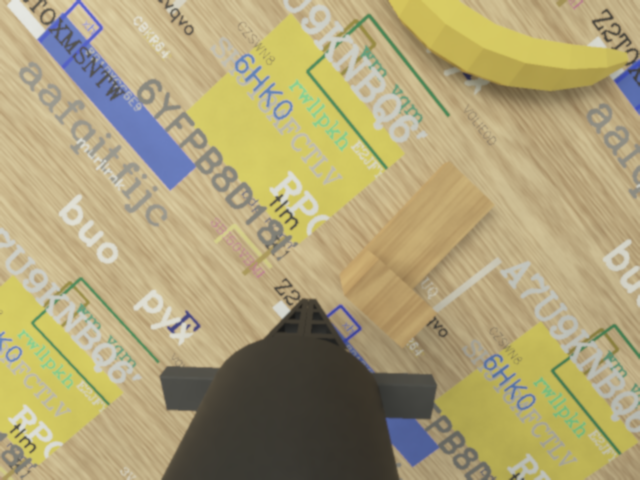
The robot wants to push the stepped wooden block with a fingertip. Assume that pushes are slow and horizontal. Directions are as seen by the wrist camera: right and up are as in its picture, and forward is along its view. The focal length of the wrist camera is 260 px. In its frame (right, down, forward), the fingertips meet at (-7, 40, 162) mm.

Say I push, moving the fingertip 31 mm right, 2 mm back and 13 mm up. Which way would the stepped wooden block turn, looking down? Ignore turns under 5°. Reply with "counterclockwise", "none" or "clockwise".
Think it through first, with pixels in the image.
The push goes from (308, 304) to (359, 284).
In the image, it goes mostly right.
The center of mass is at (397, 267).
The push's line passes through the center of mass.
Pushing right, through the center of mass, slides it with almost no turn.
Answer: none

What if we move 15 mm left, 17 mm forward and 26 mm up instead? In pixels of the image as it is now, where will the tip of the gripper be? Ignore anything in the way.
(288, 261)

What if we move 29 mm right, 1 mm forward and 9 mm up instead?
(355, 288)

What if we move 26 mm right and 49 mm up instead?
(351, 225)

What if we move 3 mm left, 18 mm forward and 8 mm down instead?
(305, 309)

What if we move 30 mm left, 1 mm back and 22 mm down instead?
(260, 340)
